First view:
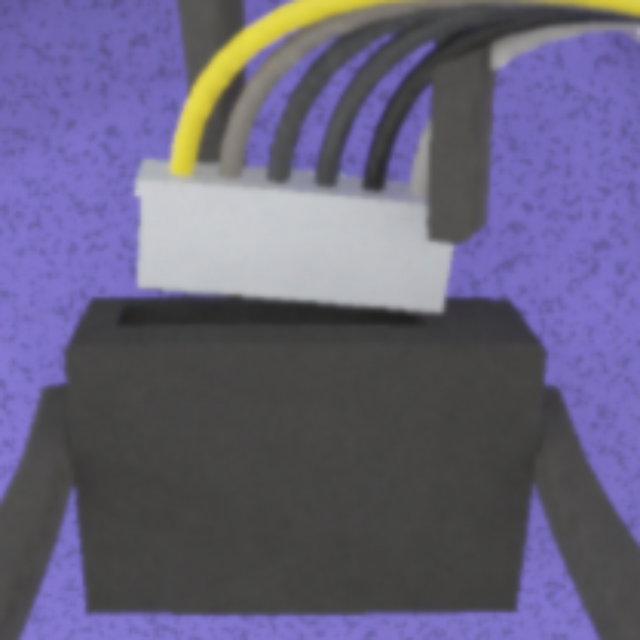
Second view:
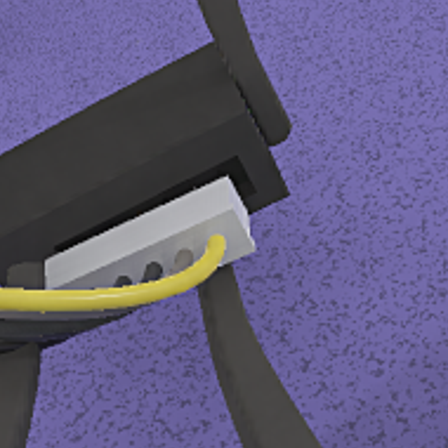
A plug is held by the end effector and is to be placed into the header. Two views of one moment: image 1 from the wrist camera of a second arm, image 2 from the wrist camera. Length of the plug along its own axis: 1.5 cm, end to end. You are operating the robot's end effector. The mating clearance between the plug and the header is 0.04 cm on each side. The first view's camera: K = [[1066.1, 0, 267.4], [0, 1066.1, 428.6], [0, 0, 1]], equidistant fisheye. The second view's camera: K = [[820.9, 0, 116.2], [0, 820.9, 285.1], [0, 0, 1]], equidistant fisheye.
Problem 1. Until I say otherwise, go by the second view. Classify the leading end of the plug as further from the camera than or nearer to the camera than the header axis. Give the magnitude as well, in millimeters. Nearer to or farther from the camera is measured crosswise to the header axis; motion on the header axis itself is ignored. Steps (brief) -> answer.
The second view: leading end at (144, 236), header at (154, 220)
The first view: leading end at (290, 287), header at (271, 313)
Let g be the gap along the axis, d the offset away from the second view's camera, and s the offset to the right in the second view
s ≈ -2.2 mm
In the second view it looks 2.7 mm out along the axis: 0.52 g + 0.86 d + 0.01 s = 2.7
In the first view it looks 3.4 mm out along the axis: 0.95 g + 0.28 d + 0.11 s = 3.4
Solving: g = 3.5 mm, d = 1.0 mm
=> Further, 1.0 mm

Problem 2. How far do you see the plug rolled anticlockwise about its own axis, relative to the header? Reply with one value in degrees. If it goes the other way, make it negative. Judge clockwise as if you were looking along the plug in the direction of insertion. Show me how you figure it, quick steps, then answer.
Across its leading end, its midline runs from (57, 275) to (237, 193)
Matched to the header, that would run from (57, 274) to (238, 194)
So it's rolled about 1° anticlockwise
=> +1

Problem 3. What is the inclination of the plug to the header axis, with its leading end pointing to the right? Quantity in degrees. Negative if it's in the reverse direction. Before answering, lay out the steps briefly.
Leading end at (144, 236)
10 mm back along its center line: (140, 262)
If it were straight, that would be at (148, 265)
The difference has a component of 7.1 px to the left
At about 5.61 px/mm, that's 7.1 / 5.61 = 1.3 mm
Its tail end leans asin(1.3 / 10) = 7° that way, so its leading end points to the right
=> +7

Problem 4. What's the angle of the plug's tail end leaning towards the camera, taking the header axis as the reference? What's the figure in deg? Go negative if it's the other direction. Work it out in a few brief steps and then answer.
Leading end at (144, 236)
10 mm back along its center line: (140, 262)
If it were straight, that would be at (148, 265)
The difference has a component of 3.5 px nearer to the camera
At about 4.65 px/mm, that's 3.5 / 4.65 = 0.8 mm
Its tail end leans asin(0.8 / 10) = 5° that way, so its leading end points further from the camera
=> +5

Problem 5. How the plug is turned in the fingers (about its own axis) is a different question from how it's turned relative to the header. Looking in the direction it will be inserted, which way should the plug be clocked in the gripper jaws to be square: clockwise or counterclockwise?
Clockwise

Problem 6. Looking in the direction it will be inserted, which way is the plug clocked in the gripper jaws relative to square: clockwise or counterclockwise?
Counterclockwise
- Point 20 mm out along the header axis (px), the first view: (271, 163)
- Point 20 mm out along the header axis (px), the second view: (163, 279)
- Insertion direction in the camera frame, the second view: [-0.04, -0.58, 0.81]
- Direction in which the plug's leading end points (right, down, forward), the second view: [0.10, -0.53, 0.84]
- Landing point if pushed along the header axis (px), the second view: (143, 226)
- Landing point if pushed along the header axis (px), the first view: (289, 313)

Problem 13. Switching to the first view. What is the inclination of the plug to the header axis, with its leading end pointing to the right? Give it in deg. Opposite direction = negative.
-5

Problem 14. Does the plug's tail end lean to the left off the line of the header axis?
No
